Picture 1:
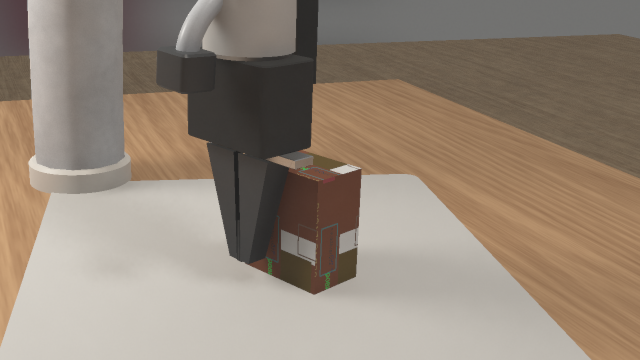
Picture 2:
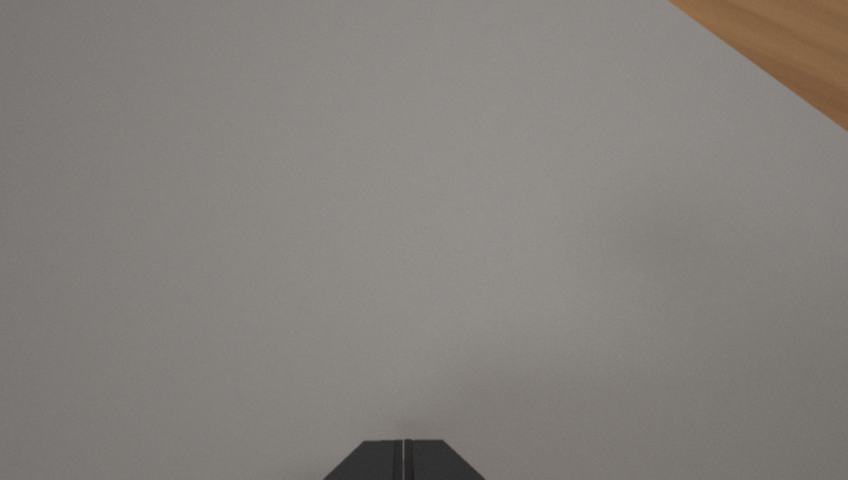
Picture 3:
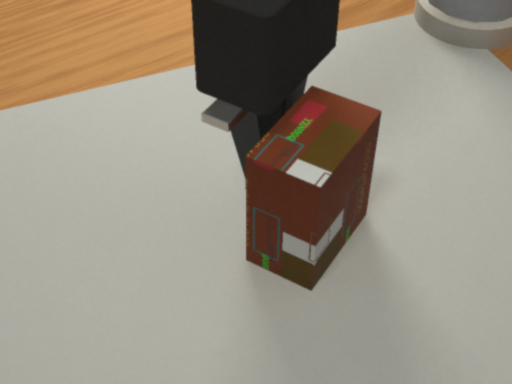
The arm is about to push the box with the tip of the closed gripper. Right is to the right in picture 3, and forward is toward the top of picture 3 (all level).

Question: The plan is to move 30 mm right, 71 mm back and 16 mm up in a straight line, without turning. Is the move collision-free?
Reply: No
